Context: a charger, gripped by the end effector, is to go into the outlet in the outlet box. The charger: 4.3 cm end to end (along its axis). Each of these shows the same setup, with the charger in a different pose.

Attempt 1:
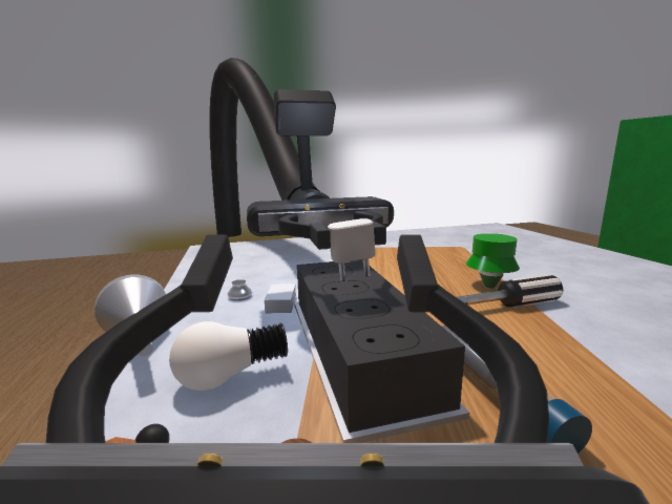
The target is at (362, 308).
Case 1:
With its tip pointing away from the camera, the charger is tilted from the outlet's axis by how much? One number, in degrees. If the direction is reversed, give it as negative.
2
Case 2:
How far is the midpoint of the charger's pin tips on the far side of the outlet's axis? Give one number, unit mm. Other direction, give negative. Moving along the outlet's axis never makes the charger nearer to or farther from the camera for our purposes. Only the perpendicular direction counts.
19
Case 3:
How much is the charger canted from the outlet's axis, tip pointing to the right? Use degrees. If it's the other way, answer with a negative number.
5
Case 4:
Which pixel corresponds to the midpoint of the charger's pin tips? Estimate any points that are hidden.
(355, 278)
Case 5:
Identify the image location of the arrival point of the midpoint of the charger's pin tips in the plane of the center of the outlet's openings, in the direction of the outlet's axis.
(355, 298)
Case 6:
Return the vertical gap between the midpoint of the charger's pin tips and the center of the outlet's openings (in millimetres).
16 mm

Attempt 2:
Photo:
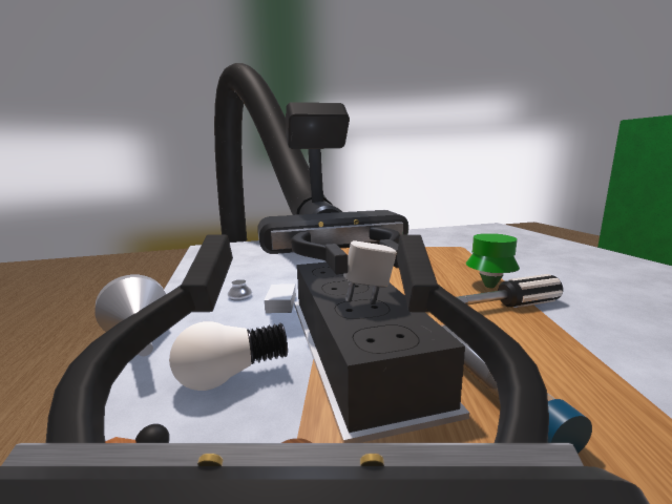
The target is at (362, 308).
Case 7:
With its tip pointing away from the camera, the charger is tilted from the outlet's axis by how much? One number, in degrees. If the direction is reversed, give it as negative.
-3
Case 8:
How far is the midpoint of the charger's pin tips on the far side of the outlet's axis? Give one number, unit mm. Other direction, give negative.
5
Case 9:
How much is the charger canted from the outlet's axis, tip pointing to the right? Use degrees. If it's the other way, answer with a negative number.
-13
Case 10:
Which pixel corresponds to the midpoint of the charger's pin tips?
(360, 302)
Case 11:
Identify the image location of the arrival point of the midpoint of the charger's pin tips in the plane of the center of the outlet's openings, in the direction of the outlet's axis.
(360, 305)
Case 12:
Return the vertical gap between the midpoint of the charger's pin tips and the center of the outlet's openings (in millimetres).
3 mm

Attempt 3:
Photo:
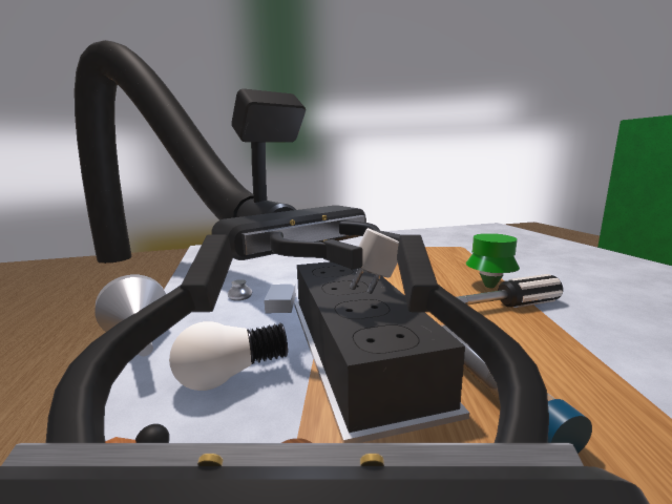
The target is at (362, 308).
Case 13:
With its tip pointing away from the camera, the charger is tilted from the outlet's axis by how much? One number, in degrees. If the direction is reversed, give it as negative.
-9
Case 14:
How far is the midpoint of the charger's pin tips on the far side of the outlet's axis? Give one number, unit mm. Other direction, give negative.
2
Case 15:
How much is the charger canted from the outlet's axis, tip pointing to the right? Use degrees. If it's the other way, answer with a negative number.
-25
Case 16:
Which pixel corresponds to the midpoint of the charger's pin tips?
(360, 290)
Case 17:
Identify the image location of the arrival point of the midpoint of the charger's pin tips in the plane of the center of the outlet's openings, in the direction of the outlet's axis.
(360, 307)
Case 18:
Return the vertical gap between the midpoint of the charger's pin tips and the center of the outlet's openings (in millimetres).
13 mm
